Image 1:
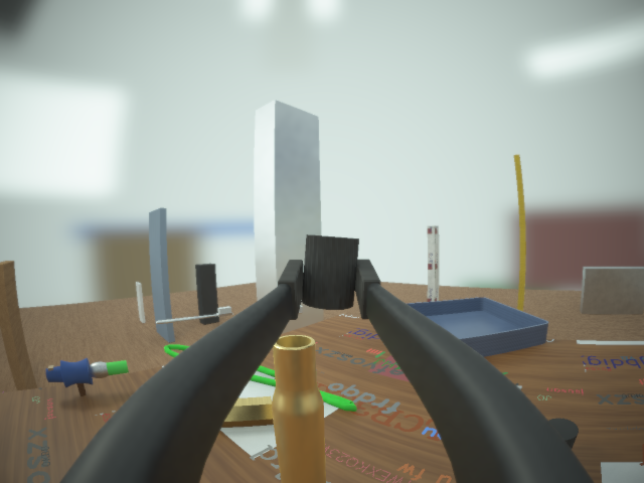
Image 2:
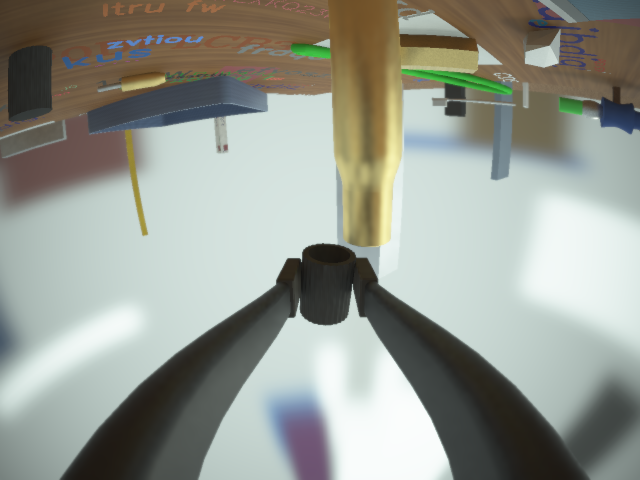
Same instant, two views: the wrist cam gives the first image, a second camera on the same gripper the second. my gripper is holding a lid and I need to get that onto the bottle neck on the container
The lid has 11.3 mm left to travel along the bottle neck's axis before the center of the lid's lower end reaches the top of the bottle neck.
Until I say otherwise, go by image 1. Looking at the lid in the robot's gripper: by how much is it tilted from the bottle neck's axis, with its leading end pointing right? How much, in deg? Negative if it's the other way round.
-6

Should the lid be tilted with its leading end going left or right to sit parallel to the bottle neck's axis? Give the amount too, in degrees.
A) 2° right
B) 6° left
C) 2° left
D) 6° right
D

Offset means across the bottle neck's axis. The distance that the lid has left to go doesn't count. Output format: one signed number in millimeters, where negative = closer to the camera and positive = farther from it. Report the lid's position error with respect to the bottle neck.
12.2

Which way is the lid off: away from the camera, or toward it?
away

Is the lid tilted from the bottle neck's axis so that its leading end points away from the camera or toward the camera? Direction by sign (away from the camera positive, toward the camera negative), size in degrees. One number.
1

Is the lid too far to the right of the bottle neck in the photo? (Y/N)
Y

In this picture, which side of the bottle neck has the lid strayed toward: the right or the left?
It has strayed toward the right.
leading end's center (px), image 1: (327, 303)
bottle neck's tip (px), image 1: (293, 341)
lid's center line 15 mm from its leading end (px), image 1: (330, 265)
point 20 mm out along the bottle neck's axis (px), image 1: (291, 287)
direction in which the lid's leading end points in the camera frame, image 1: [-0.08, 1.00, 0.02]
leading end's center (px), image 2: (329, 253)
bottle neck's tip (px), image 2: (366, 238)
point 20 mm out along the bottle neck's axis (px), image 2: (364, 290)
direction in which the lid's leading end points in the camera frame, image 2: [0.07, -0.93, -0.37]
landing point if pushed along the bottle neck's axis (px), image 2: (328, 225)
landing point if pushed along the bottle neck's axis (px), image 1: (328, 330)

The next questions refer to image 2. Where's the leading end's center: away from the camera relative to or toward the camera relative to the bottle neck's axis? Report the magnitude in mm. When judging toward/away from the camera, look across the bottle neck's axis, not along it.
away, 12.4 mm
